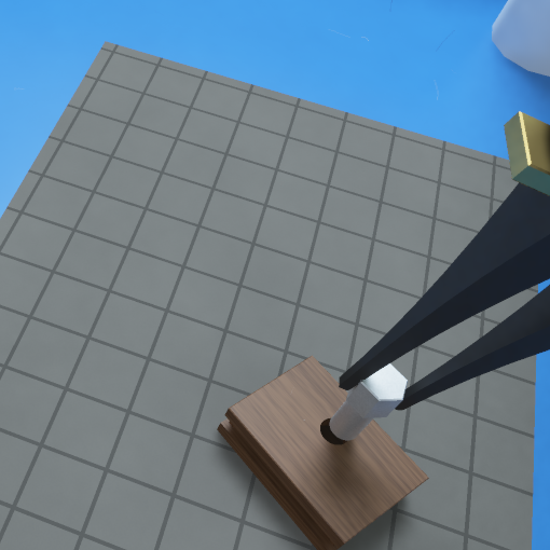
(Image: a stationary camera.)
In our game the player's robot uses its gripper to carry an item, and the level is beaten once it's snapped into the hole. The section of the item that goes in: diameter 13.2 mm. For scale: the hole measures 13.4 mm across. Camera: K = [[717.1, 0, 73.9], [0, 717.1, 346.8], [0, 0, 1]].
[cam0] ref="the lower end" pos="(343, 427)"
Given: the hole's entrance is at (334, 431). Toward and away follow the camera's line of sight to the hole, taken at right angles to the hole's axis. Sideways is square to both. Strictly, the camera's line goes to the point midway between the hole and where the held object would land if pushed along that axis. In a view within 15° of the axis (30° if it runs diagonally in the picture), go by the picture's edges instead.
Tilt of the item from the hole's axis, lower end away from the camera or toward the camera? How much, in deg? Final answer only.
0.0 degrees
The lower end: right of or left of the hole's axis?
Right
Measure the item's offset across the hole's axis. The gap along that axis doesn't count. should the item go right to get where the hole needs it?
no
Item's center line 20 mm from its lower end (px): (361, 406)
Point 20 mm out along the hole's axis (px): (352, 411)
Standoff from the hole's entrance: 5 mm
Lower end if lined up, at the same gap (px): (339, 426)
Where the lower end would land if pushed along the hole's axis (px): (339, 432)
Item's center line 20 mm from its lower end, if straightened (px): (361, 406)
